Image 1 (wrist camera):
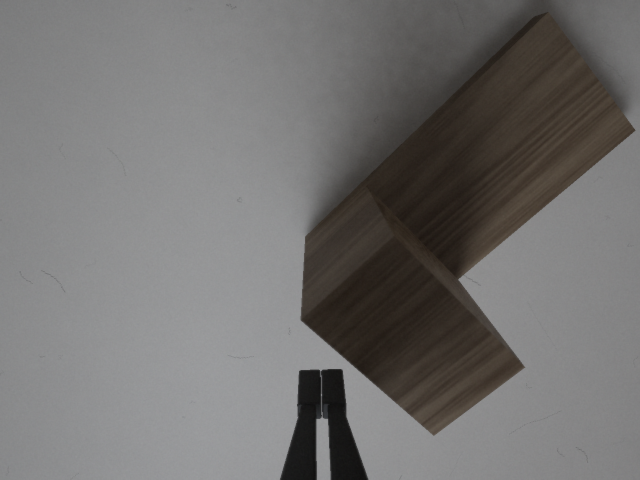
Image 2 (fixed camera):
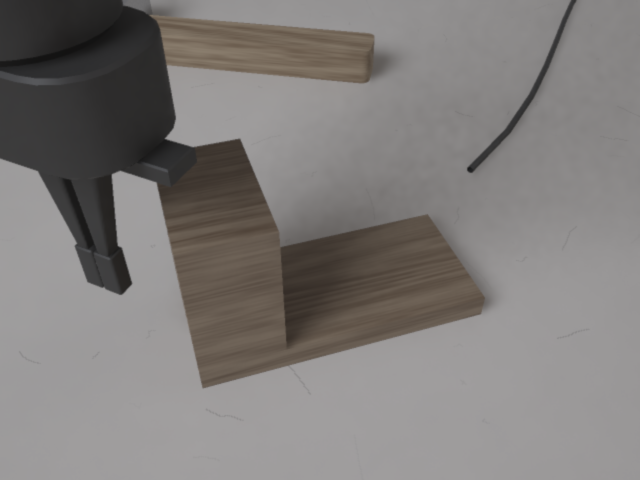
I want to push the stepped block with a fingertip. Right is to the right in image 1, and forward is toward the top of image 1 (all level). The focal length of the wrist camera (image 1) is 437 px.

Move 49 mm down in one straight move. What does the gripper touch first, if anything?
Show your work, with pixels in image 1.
Path of the gripper's tip: (321, 376) to (319, 313)
Height above the table: 44 mm to -5 mm
After 34 mm, the body of the gripper hits the stepped block at (459, 416).
Answer: The stepped block
